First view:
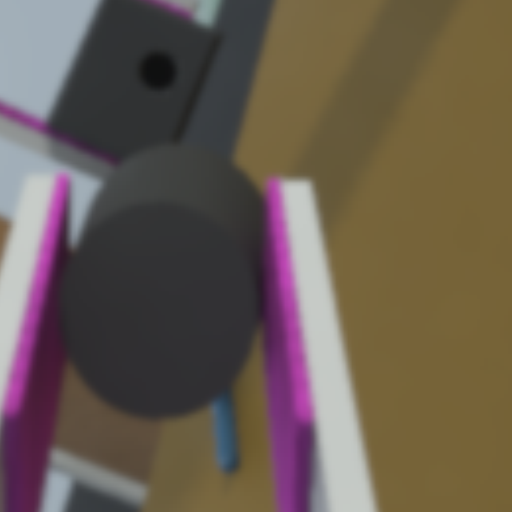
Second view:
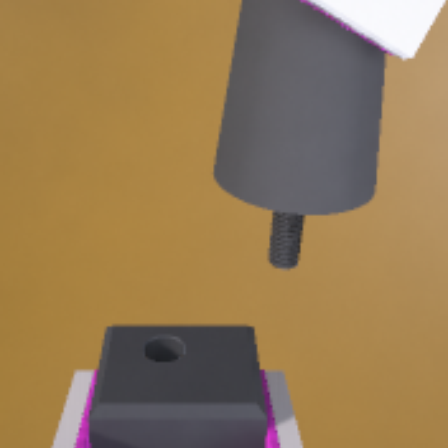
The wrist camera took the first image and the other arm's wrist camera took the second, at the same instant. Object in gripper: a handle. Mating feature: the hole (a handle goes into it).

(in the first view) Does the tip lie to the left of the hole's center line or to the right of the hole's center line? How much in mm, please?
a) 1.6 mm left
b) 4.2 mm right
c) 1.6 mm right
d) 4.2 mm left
b
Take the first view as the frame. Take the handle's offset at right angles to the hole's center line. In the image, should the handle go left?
Yes
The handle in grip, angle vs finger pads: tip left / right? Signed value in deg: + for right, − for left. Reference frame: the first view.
+2
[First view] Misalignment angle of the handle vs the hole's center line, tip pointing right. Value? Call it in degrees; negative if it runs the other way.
+3
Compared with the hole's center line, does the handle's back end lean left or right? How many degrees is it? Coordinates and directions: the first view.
Left, 3 degrees
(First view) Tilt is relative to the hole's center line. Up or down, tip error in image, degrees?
Up 2°
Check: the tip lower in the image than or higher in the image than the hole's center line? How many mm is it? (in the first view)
Lower, 26.1 mm
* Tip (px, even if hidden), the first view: (183, 231)
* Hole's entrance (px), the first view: (159, 71)
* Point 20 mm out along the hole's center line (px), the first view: (158, 65)
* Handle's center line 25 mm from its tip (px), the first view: (176, 253)
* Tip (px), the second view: (282, 261)
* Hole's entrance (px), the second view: (164, 348)
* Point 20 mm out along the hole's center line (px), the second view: (162, 248)
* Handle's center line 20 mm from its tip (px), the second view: (294, 166)
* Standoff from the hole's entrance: 9.4 mm
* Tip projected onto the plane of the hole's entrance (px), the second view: (280, 303)
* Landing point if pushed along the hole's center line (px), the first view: (182, 226)
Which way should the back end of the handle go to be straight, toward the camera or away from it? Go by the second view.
Away from the camera, by 2°.
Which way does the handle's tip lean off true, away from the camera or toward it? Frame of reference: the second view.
Away
